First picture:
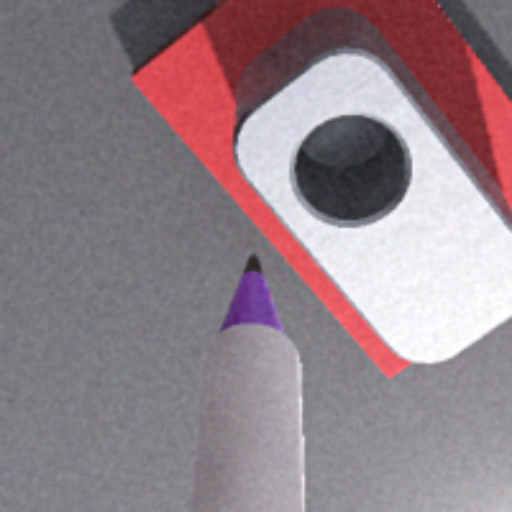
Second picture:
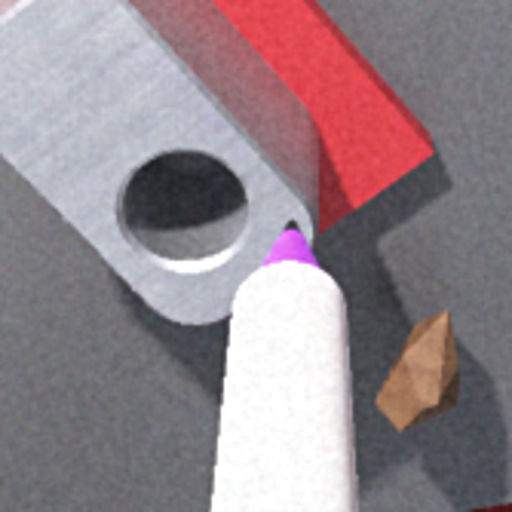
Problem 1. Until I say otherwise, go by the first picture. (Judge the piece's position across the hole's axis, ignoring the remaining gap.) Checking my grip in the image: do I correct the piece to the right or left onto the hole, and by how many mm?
Right, 17.9 mm

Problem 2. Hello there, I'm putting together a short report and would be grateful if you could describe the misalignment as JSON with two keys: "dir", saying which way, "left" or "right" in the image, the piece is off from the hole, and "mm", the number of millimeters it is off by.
{"dir": "left", "mm": 17.9}

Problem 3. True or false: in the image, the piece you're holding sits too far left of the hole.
True

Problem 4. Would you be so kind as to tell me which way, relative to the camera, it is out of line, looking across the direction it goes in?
Away from the camera

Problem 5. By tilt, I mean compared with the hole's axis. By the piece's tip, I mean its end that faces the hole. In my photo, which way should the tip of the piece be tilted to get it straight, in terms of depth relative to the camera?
Away from the camera

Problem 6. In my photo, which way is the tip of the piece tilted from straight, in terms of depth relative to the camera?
Toward the camera
